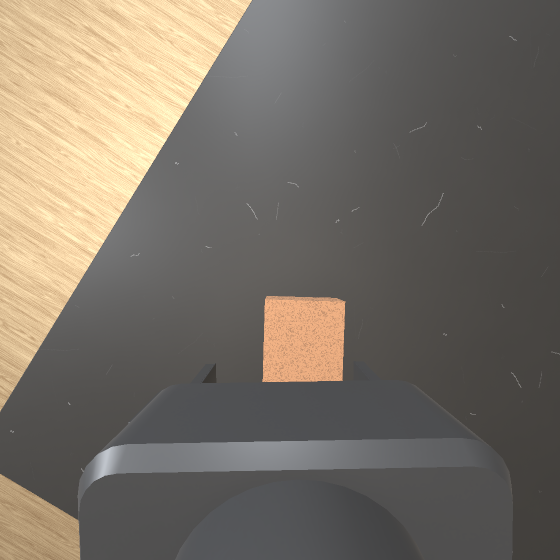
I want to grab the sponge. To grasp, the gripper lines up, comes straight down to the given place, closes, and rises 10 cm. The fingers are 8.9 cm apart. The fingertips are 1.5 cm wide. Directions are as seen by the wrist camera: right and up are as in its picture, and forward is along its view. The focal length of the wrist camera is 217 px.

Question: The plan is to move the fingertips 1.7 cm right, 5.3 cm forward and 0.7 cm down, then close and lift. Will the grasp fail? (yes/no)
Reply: no

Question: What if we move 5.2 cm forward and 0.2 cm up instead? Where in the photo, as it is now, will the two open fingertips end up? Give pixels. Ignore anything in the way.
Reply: [233, 346] and [333, 345]

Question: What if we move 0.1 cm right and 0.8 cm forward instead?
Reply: [220, 369] and [350, 367]

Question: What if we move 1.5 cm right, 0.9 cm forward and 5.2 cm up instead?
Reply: [241, 293] and [370, 291]

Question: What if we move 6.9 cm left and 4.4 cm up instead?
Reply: [109, 306] and [247, 304]

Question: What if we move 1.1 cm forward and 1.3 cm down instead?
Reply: [221, 385] and [347, 383]

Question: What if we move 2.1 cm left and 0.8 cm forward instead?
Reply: [189, 369] and [318, 367]
